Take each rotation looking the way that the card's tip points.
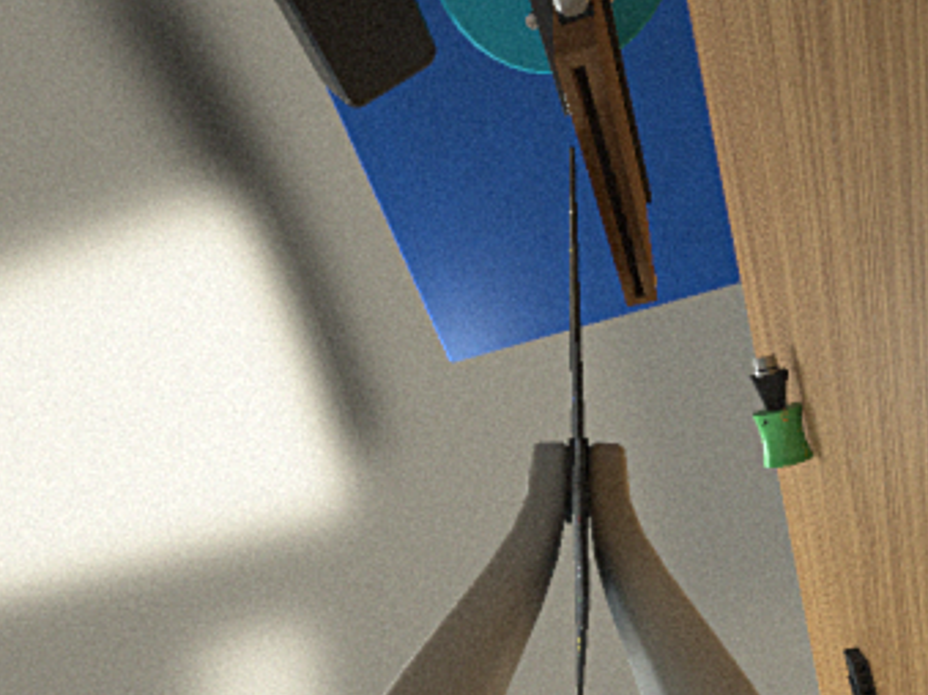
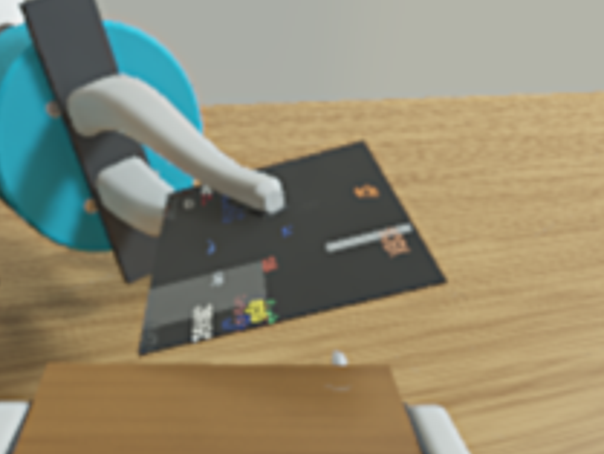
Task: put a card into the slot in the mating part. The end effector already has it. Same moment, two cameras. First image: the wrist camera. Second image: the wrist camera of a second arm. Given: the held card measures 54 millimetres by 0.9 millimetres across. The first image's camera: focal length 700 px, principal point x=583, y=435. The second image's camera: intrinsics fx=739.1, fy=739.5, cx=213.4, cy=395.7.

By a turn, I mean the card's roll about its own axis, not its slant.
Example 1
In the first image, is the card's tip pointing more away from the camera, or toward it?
away
